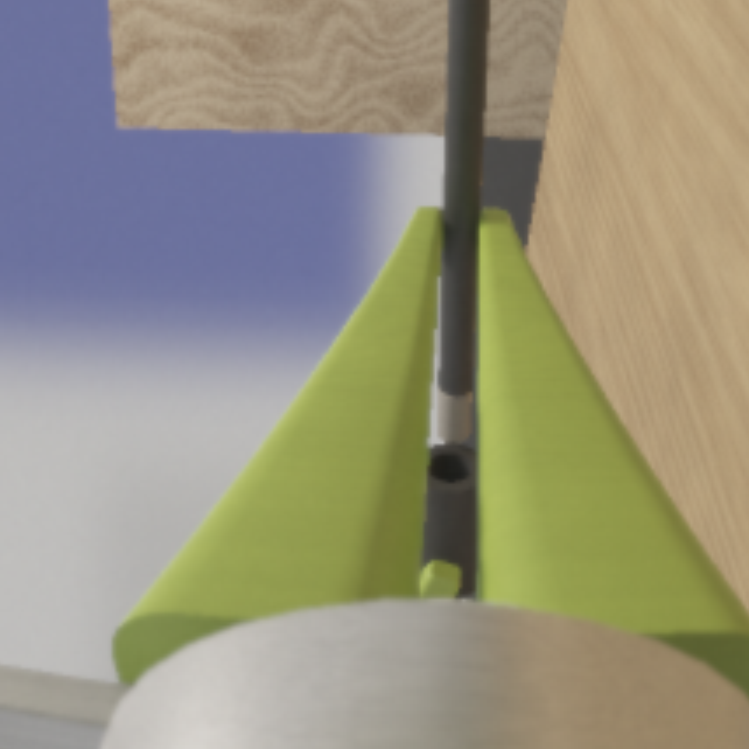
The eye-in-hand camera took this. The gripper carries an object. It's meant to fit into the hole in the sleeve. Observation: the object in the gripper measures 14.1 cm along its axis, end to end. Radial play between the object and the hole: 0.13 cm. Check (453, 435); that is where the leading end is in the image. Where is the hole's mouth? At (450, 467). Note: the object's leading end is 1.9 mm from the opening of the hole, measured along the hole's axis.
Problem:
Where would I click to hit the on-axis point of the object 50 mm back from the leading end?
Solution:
(460, 239)

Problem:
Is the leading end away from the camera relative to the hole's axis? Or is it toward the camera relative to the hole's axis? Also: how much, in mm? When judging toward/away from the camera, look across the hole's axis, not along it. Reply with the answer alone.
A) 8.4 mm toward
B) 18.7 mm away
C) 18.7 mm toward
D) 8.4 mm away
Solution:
D

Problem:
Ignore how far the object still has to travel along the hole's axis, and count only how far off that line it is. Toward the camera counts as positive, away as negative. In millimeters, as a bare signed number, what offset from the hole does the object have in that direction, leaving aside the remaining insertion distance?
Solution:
-8.4

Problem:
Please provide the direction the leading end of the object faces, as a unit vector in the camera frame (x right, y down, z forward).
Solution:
[-0.03, 0.89, 0.45]

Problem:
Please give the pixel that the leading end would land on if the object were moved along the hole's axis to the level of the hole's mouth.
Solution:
(453, 442)

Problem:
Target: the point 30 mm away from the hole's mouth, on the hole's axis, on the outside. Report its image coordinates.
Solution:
(453, 351)

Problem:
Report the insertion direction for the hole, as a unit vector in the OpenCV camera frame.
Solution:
[-0.03, 0.91, 0.41]

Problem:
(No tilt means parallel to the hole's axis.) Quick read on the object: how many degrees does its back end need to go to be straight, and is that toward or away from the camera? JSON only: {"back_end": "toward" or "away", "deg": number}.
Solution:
{"back_end": "away", "deg": 3}

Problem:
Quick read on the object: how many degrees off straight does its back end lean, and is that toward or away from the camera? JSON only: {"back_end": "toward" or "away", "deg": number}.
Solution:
{"back_end": "toward", "deg": 3}

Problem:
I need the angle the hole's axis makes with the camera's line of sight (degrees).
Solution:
49°

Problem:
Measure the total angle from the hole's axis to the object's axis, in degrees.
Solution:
3°
